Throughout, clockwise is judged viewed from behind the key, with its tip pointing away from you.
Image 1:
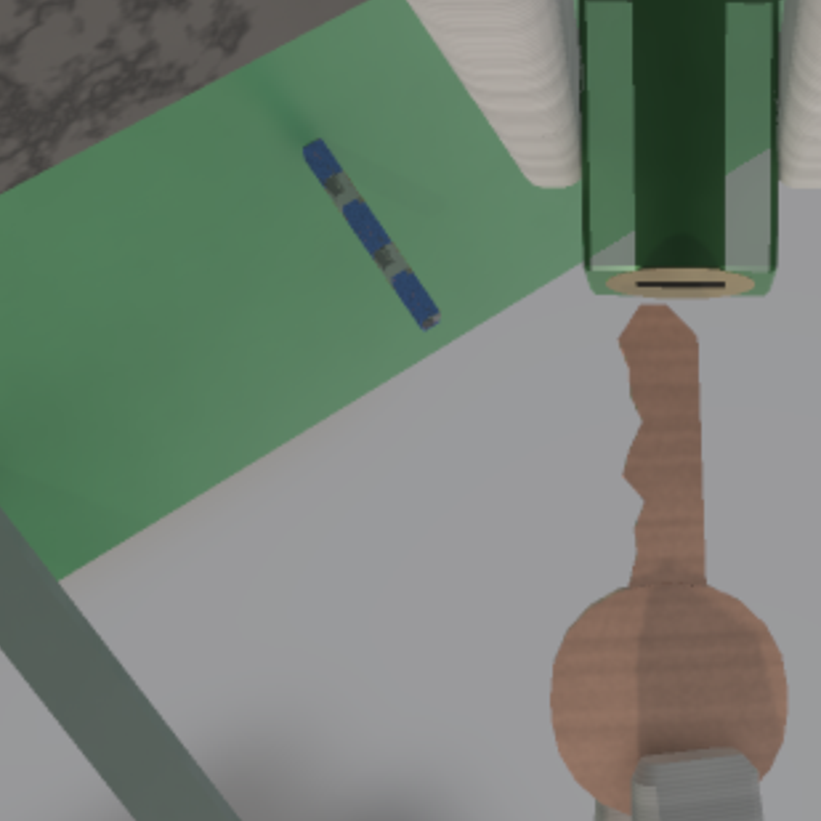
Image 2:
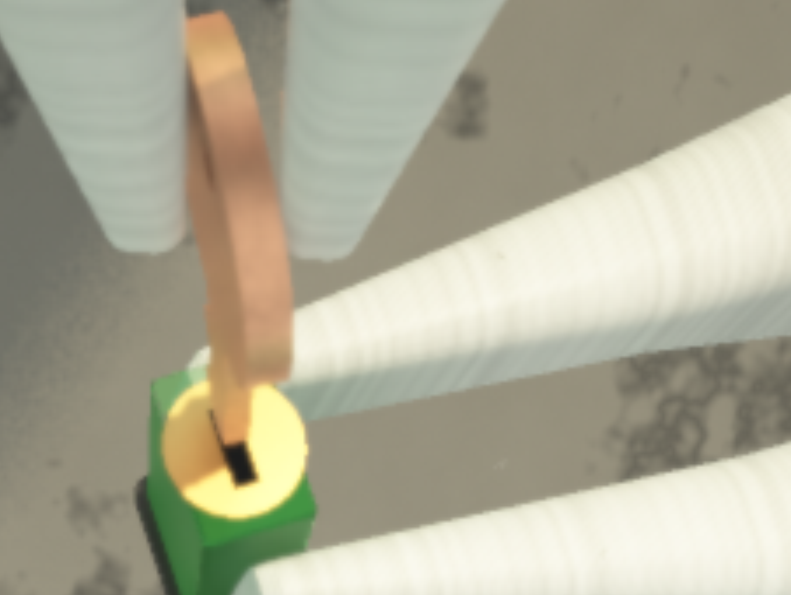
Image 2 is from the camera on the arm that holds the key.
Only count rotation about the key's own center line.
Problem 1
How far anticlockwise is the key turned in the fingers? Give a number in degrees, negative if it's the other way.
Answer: 15.3
